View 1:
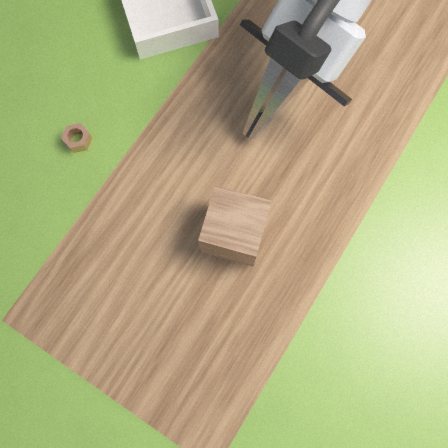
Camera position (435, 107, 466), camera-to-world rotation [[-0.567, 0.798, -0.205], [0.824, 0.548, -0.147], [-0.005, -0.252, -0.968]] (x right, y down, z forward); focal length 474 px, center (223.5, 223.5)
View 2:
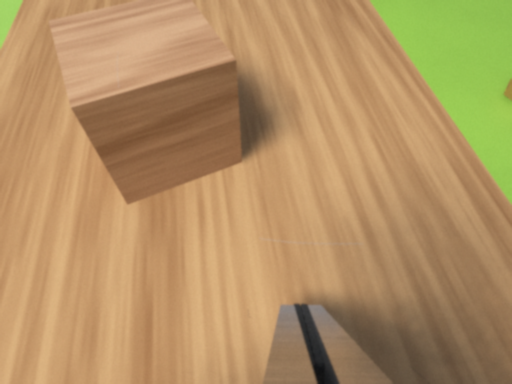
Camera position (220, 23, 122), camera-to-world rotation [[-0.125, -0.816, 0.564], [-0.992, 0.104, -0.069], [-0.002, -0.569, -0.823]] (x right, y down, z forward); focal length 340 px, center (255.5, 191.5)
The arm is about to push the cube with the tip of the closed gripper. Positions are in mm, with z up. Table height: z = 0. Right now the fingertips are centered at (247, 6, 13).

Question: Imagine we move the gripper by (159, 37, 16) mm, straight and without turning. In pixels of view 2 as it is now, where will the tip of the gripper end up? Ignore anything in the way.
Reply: (175, 10)

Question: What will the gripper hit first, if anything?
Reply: The cube
